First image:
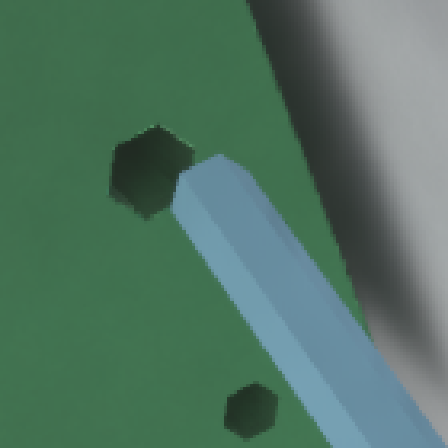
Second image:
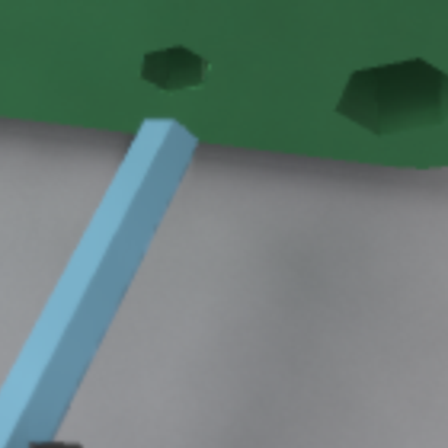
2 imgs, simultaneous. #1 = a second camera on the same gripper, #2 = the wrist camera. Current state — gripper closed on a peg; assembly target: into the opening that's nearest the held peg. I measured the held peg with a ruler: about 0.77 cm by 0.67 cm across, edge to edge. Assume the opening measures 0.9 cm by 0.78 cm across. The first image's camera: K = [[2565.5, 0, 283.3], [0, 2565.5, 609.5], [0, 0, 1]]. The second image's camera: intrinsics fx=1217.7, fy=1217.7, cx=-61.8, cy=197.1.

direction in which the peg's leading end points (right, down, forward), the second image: [0.46, -0.72, 0.52]
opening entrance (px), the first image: x=152, y=172
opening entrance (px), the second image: x=174, y=70
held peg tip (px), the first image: x=207, y=187

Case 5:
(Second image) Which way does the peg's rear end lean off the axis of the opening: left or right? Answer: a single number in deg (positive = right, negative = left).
-18.2

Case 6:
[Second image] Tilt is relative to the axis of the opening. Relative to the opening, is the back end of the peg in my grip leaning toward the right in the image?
No
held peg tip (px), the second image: x=169, y=137
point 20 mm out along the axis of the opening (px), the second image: x=166, y=204
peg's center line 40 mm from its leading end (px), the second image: x=32, y=404

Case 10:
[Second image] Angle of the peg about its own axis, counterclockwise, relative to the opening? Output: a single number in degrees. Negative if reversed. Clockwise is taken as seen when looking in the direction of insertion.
+1.1

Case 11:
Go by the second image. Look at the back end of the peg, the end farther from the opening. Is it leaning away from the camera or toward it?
Toward it

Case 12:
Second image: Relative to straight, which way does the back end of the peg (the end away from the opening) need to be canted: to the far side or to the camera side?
Far side
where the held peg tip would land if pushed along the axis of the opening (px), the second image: x=173, y=83
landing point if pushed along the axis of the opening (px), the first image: x=175, y=157
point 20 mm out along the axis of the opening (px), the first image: x=228, y=247

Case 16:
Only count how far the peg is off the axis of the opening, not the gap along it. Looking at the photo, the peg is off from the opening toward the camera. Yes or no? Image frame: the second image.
No

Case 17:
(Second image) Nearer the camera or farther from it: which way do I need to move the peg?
Nearer the camera.
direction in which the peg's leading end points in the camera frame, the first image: [-0.43, -0.68, 0.59]

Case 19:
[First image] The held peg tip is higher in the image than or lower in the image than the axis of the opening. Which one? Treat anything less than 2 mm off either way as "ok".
ok

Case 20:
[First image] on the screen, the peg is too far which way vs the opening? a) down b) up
b
